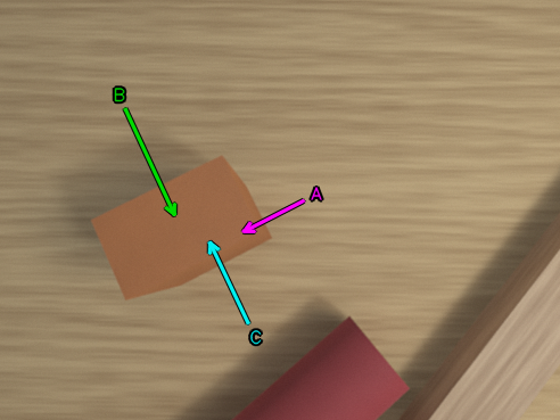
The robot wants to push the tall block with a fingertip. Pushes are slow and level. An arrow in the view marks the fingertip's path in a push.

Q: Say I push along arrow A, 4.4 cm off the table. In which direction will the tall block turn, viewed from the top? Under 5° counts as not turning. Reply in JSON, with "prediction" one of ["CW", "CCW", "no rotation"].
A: {"prediction": "CW"}
